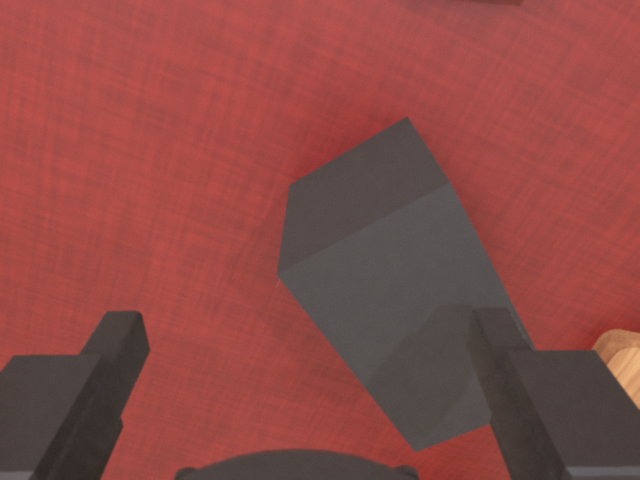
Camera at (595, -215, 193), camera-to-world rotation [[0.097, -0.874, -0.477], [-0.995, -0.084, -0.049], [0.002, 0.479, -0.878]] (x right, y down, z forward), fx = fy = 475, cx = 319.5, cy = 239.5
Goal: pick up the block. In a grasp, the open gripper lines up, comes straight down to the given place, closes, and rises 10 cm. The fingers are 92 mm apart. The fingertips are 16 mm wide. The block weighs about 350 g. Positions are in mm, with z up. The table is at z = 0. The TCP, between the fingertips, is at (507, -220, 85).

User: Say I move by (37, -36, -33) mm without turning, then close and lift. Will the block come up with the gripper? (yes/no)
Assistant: no

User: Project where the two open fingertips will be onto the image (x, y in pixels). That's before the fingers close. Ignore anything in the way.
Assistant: (286, 178) and (577, 175)
